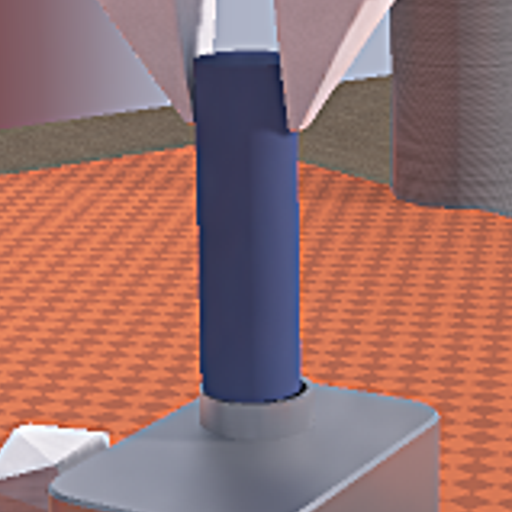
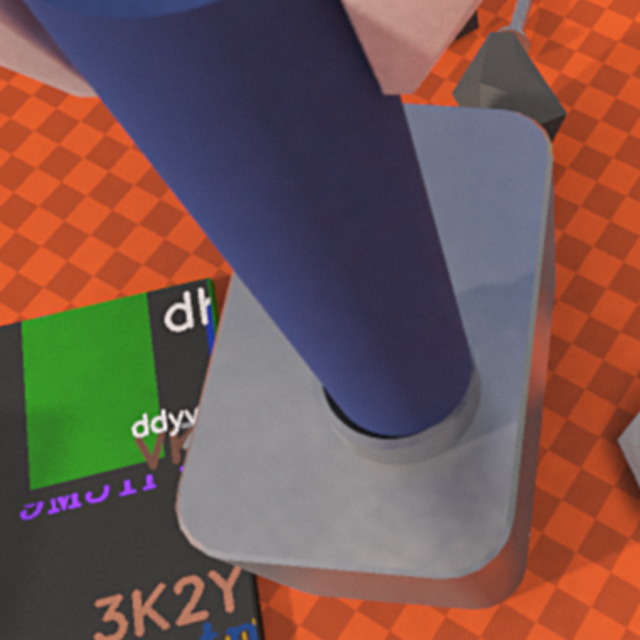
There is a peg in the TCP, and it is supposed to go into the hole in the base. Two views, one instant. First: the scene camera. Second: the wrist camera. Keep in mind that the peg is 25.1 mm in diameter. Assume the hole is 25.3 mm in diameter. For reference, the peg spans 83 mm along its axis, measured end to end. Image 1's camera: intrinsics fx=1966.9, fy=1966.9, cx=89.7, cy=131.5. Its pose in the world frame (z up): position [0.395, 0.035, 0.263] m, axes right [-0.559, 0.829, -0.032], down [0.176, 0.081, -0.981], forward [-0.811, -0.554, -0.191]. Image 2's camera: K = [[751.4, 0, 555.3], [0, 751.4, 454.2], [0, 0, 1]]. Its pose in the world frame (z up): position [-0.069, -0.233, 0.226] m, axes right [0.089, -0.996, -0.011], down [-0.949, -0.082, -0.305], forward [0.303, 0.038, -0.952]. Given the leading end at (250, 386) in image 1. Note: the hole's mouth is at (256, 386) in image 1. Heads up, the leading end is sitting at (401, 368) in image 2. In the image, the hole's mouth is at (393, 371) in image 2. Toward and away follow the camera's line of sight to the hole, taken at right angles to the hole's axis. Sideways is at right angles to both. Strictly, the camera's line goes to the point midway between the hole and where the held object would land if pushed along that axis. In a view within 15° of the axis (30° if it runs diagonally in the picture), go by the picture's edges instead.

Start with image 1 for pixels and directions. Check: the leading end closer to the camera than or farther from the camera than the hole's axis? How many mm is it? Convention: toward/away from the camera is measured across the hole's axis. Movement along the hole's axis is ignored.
Farther, 0.1 mm
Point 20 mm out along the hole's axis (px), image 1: (255, 309)
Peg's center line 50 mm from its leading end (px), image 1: (247, 191)
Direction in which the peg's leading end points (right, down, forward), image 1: [0.03, 0.98, 0.19]
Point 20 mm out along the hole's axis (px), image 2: (365, 317)
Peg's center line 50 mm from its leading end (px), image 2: (309, 185)
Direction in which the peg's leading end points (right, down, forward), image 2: [0.01, 0.31, 0.95]
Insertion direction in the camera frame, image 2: [0.01, 0.31, 0.95]
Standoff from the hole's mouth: 0.2 mm
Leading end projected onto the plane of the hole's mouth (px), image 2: (401, 368)
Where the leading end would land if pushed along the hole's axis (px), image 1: (250, 386)
